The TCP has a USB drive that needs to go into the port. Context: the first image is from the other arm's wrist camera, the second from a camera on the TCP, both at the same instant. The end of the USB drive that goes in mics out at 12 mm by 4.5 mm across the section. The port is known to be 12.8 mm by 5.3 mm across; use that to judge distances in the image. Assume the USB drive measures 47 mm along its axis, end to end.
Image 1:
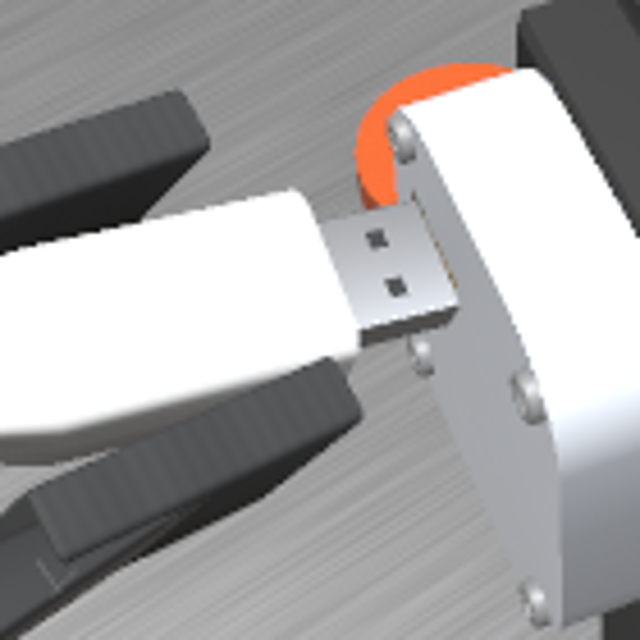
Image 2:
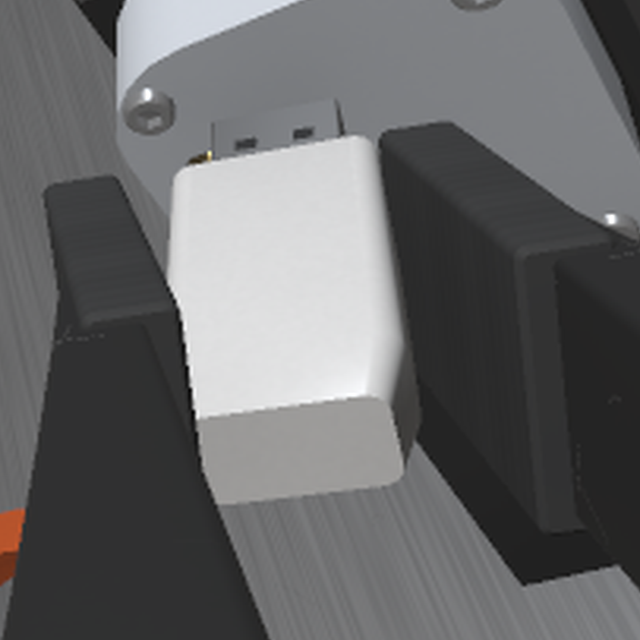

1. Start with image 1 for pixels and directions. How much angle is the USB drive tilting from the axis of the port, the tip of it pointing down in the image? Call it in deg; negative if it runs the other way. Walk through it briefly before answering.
Tip at (433, 261)
30 mm back along its center line: (140, 331)
If it were straight, that would be at (136, 363)
The difference has a component of 28.0 px up in the image
At about 10.85 px/mm, that's 28.0 / 10.85 = 2.6 mm
Its tail end leans asin(2.6 / 30) = 5° that way, so its tip points down in the image
Answer: 5

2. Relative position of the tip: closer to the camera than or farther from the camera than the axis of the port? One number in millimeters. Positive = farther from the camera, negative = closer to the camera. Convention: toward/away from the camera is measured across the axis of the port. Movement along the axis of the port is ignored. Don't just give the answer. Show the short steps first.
Image 1: tip at (433, 261), port at (434, 249)
Image 2: tip at (278, 128), port at (255, 155)
Let g be the gap along the axis, d the offset away from image 1's camera, and s the offset downward in image 1
s ≈ 1.1 mm
In image 1 it looks 0.5 mm out along the axis: 0.98 g + 0.18 d = 0.5
In image 2 it looks -2.4 mm out along the axis: 0.71 g + 0.69 d + 0.17 s = -2.4
Solving: g = 1.5 mm, d = -5.3 mm
Answer: -5.3

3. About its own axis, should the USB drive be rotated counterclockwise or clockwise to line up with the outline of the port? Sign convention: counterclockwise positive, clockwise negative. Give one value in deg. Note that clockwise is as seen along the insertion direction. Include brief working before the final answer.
Across its tip, its midline runs from (411, 209) to (456, 315)
Matched to the port, that would run from (408, 217) to (459, 307)
So it's rolled about 14° clockwise
Answer: 14

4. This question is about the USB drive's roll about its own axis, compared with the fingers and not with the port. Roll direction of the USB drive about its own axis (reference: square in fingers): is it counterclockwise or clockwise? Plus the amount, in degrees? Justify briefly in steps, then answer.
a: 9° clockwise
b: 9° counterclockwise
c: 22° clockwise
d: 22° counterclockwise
Across its tip, its midline runs from (411, 209) to (456, 315)
Square in the fingers, that would run from (413, 205) to (453, 319)
So it's rolled about 9° counterclockwise
Answer: b

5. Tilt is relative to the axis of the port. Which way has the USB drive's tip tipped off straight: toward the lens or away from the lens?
Away from the lens, by 13°.

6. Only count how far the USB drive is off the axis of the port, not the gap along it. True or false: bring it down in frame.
False

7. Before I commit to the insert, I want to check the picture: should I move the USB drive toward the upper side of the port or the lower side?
Move it toward the upper side in the picture.
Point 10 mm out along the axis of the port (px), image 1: (340, 281)
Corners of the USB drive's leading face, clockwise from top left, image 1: (417, 197), (463, 304), (450, 326), (405, 220)
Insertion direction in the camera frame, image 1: [0.93, -0.29, 0.24]
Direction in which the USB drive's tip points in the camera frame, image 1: [0.88, -0.16, 0.44]
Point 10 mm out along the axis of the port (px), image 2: (261, 230)
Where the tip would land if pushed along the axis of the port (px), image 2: (277, 117)
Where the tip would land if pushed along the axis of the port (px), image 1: (447, 256)

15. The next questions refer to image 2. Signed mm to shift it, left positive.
2.4 mm

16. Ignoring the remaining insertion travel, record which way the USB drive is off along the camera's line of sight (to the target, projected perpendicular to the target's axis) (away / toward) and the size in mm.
Toward, 4.9 mm

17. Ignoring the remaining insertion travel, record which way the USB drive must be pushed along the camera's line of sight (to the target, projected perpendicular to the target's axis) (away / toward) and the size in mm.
Away, 4.9 mm
